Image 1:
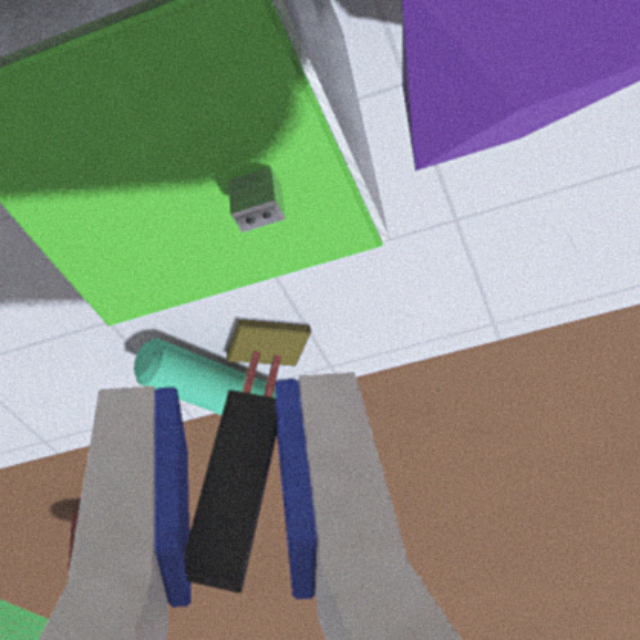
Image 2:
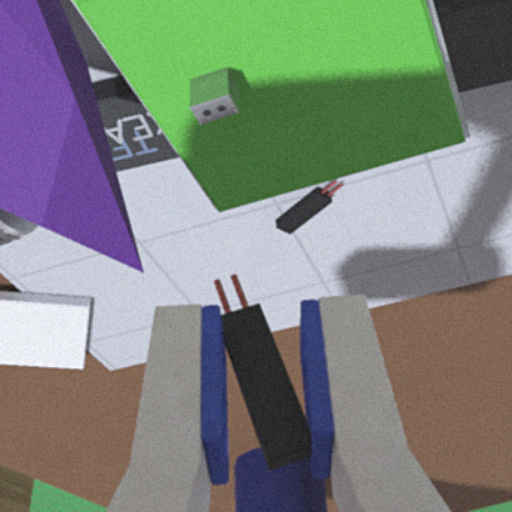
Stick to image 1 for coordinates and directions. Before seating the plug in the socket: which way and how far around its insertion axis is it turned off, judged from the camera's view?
clockwise 19°
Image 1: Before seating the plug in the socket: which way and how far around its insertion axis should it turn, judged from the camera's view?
counterclockwise 19°
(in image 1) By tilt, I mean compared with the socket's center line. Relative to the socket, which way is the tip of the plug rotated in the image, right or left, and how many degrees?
Right, 16 degrees
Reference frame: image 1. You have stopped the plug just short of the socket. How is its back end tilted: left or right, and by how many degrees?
Left, 16°
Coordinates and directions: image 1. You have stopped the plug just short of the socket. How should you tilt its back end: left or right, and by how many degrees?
Right, 16°
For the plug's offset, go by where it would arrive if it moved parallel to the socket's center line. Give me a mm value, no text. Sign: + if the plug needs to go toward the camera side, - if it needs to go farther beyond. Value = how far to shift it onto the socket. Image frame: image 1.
-7
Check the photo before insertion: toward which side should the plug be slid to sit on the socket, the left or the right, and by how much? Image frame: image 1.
The right, 1 mm
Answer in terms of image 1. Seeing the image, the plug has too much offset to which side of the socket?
The left
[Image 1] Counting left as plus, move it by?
-1 mm
